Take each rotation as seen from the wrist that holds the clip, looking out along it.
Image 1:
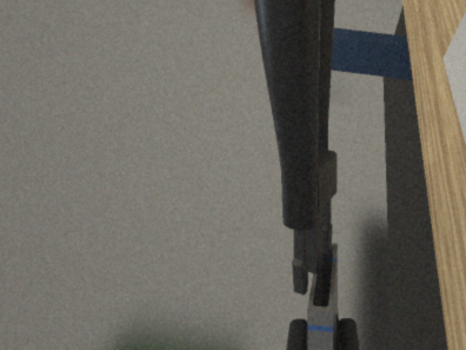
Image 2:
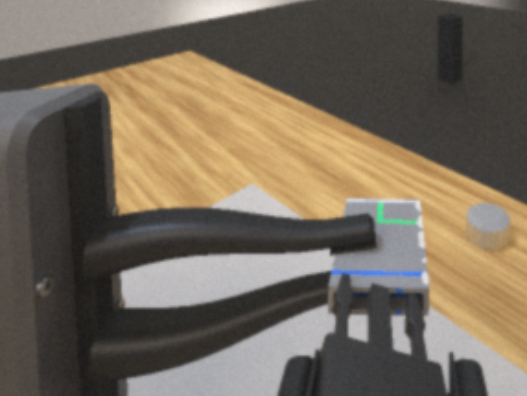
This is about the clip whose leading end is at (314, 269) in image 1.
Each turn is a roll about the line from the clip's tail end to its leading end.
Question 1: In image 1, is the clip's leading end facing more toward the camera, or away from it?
away

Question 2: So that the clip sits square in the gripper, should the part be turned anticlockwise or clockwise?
anticlockwise
